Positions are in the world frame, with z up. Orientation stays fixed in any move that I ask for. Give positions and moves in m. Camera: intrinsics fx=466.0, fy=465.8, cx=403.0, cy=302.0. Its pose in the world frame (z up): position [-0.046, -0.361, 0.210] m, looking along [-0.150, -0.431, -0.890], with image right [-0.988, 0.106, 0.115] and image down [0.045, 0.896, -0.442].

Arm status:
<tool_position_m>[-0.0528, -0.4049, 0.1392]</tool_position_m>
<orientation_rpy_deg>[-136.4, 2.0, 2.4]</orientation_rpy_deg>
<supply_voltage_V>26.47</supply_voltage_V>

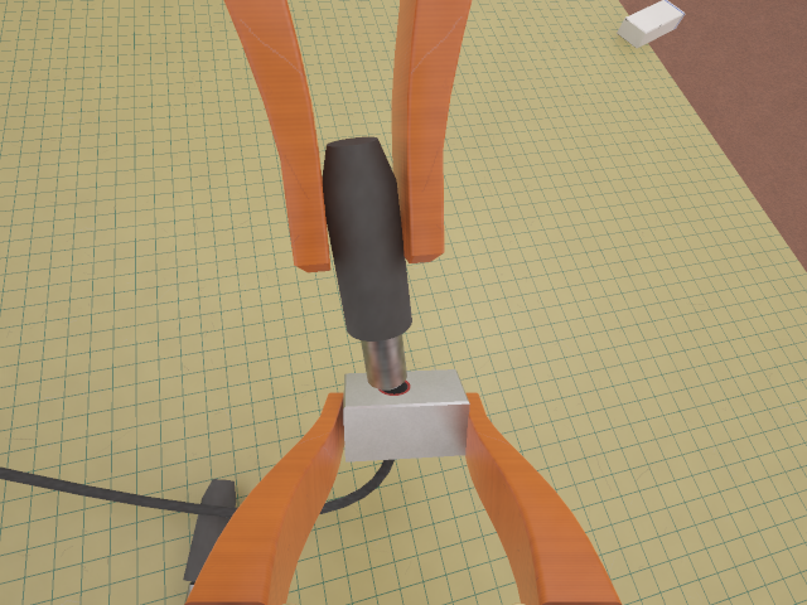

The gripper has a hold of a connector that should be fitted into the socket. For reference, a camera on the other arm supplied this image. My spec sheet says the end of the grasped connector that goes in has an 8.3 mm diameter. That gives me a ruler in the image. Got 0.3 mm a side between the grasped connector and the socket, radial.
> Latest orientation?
[-136.4, 2.0, 2.4]

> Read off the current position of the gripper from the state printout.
[-0.0528, -0.4049, 0.1392]

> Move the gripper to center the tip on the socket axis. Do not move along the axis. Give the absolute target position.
[-0.0600, -0.4360, 0.1118]

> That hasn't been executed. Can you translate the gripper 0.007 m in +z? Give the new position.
[-0.0528, -0.4049, 0.1462]
